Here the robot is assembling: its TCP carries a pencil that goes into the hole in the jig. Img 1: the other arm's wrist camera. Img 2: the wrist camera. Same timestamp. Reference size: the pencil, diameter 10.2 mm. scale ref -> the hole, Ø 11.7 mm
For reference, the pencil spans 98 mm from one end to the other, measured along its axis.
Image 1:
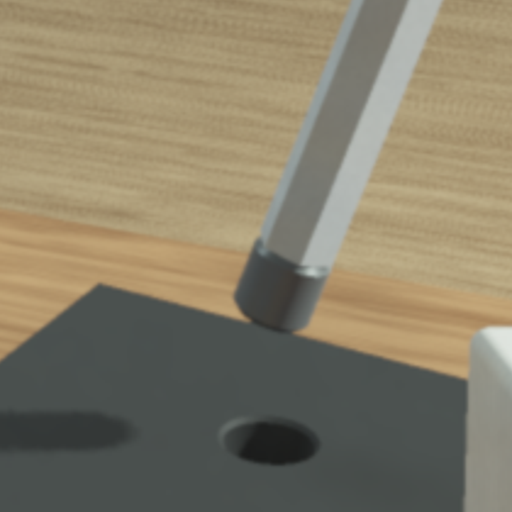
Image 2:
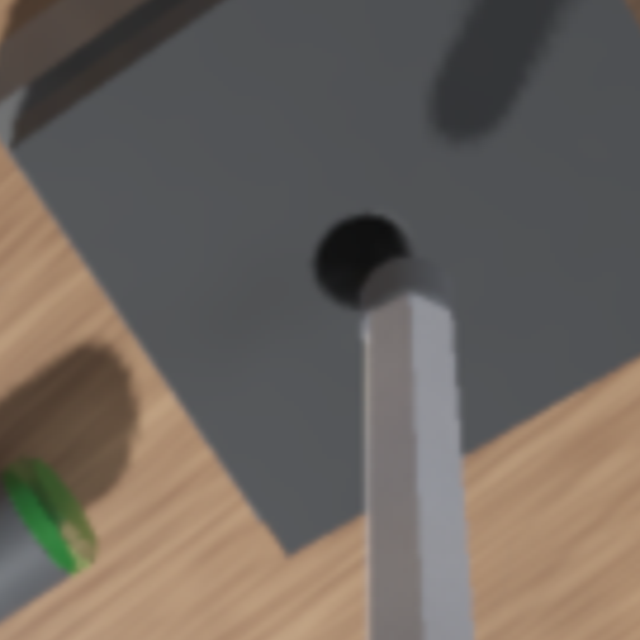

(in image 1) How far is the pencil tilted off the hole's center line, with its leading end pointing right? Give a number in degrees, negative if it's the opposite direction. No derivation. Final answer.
-16
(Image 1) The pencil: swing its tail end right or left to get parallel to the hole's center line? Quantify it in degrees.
left, 16°
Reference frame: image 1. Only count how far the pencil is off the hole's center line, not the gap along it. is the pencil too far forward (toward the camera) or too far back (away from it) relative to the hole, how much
too far back, 2 mm
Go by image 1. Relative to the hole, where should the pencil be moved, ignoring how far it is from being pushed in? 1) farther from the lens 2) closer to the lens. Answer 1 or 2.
2
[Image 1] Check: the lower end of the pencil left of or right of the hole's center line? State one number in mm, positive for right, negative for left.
-1
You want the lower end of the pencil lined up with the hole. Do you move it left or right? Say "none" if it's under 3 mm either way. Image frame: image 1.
none
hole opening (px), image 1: (269, 439)
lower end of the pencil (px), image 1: (268, 316)
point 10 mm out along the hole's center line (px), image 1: (274, 370)
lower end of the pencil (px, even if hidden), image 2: (407, 291)
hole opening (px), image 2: (364, 260)
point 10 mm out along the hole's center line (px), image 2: (376, 278)
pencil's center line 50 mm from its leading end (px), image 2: (415, 528)
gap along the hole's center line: 17 mm
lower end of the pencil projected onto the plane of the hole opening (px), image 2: (384, 260)
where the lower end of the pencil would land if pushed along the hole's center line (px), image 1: (259, 430)
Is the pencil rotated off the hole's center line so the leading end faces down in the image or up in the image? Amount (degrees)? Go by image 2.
up, 15°
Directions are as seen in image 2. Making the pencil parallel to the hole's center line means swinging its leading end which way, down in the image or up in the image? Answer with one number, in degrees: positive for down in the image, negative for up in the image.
15
